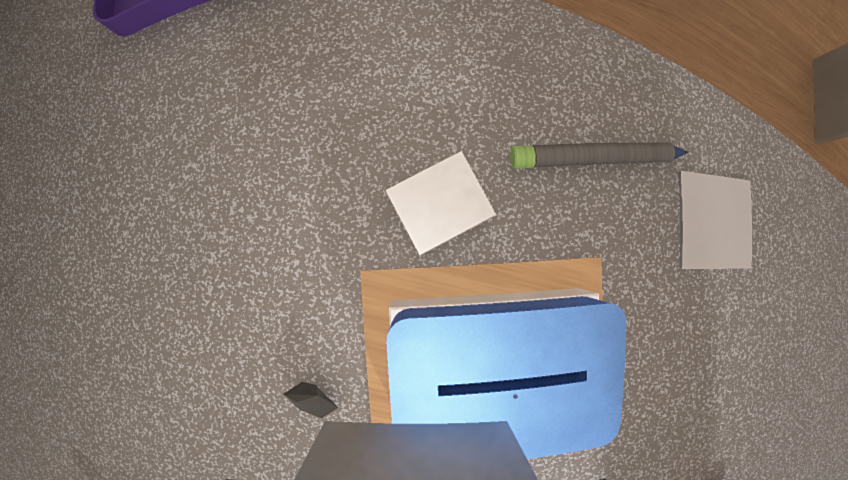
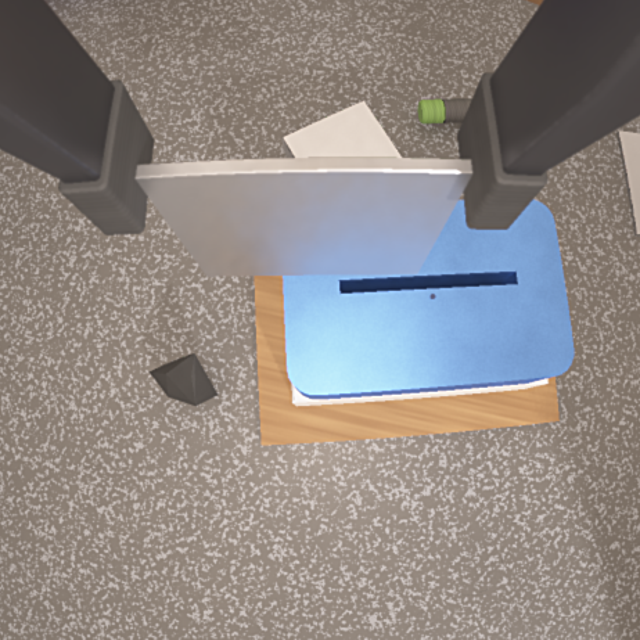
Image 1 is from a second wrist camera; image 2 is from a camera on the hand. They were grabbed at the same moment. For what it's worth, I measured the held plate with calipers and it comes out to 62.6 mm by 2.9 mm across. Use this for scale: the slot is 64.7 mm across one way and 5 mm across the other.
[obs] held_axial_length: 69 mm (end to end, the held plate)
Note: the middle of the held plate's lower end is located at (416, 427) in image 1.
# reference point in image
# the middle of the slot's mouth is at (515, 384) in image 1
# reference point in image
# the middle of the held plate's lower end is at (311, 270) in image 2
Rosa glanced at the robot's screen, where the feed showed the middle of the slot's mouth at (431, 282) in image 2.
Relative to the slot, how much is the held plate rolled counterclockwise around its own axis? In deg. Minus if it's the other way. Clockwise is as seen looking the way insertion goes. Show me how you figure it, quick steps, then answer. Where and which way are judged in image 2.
Across its leading end, its midline runs from (207, 272) to (416, 270)
Matched to the slot, that would run from (207, 277) to (416, 265)
So it's rolled about 3° clockwise
Final answer: -3
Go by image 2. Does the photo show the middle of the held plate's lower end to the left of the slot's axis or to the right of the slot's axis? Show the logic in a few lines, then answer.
Leading end at (311, 270), slot at (431, 282)
Gap along the axis ≈ 29.7 mm
Pushed straight in, it lands at (313, 294)
Its miss has a component of 108.2 px left
Scale that way ≈ 2.87 px/mm
Offset = 108.2 / 2.87 = 37.7 mm
Final answer: Left
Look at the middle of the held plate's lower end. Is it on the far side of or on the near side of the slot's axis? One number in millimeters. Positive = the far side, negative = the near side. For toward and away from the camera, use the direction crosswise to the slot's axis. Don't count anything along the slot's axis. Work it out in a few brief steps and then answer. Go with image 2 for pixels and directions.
Image 2: leading end at (311, 270), slot at (431, 282)
Image 1: leading end at (416, 427), slot at (515, 384)
Let g be the gap along the axis, d the offset away from image 2's camera, and s the offset to the right in image 2
s ≈ -37.7 mm
In image 2 it looks -16.9 mm out along the axis: 0.32 g + 0.91 d + 0.28 s = -16.9
In image 1 it looks -7.2 mm out along the axis: 0.4 g - 0.53 d + 0.75 s = -7.2
Solving: g = 29.6 mm, d = -17.4 mm
Final answer: -17.4
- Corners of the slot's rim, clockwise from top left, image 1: (437, 385), (587, 370), (586, 381), (437, 396)
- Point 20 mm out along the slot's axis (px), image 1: (527, 401)
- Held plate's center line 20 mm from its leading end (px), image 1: (416, 454)
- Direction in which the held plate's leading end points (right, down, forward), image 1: [0.00, 0.00, 1.00]
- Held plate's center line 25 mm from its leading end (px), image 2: (309, 243)
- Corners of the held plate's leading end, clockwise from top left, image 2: (207, 267), (416, 265), (417, 274), (207, 277)
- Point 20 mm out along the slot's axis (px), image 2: (442, 265)
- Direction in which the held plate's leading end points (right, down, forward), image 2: [0.00, 0.20, 0.98]
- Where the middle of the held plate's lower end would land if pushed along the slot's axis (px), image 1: (415, 397)
